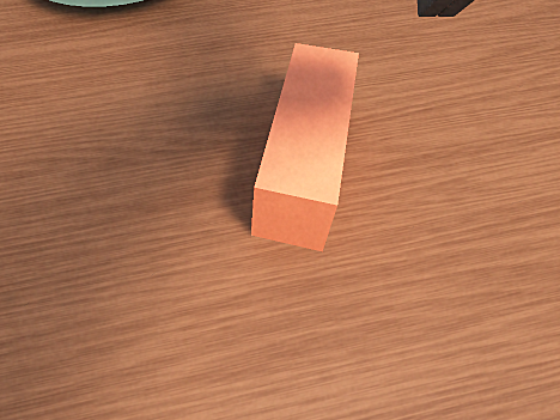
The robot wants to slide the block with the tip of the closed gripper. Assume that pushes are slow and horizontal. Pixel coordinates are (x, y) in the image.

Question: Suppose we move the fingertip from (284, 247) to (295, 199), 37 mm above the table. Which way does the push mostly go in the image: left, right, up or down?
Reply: up

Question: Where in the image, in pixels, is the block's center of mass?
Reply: (307, 139)

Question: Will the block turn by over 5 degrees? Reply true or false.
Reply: false
